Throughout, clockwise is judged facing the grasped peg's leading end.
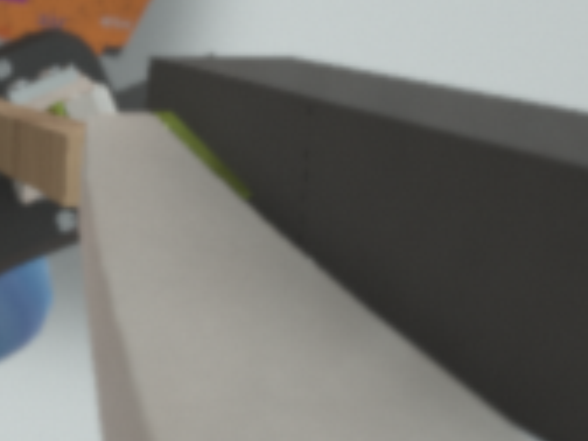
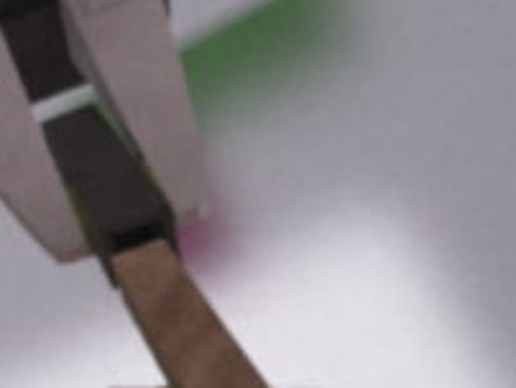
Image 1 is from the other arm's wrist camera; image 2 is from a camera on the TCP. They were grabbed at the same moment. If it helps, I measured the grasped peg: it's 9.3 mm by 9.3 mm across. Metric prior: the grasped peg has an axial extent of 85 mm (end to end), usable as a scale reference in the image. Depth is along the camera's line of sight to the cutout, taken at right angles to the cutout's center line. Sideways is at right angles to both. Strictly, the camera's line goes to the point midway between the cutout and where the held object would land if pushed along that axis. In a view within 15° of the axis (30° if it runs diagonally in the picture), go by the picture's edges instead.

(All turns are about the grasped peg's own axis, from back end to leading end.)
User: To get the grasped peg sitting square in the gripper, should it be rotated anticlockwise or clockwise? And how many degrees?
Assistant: anticlockwise, 23°
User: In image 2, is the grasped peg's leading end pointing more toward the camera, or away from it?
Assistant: away
